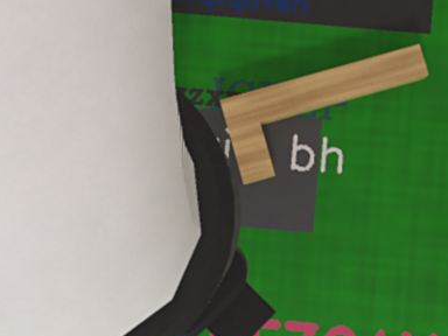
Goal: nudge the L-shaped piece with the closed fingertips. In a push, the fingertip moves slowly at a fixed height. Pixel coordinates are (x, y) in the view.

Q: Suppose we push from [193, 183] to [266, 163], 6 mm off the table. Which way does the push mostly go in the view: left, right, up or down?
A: right

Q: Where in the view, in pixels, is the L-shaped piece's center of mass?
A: [308, 102]

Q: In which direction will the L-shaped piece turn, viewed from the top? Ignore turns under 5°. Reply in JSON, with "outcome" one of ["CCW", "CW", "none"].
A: {"outcome": "CCW"}
